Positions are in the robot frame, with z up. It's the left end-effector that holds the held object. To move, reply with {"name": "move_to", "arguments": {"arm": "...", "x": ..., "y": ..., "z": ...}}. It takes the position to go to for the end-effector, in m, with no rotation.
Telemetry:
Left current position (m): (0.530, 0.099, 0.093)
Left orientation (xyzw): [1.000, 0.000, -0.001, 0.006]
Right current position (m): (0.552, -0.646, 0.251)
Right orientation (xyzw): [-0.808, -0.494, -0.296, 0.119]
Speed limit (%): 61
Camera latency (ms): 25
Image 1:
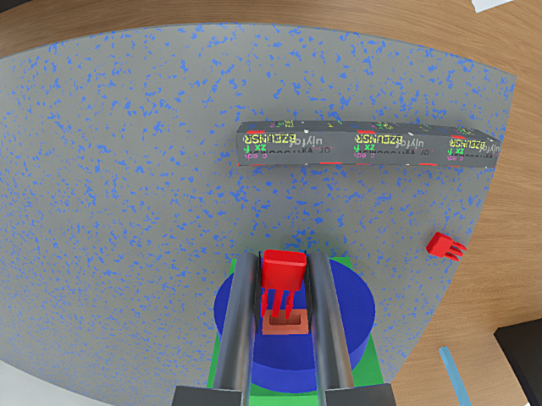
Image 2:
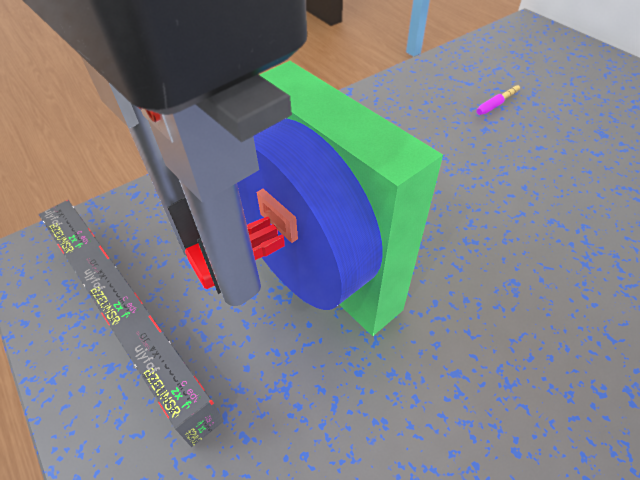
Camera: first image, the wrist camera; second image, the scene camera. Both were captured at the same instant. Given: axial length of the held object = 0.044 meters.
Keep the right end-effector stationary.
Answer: {"name": "move_to", "arguments": {"arm": "right", "x": 0.552, "y": -0.646, "z": 0.251}}
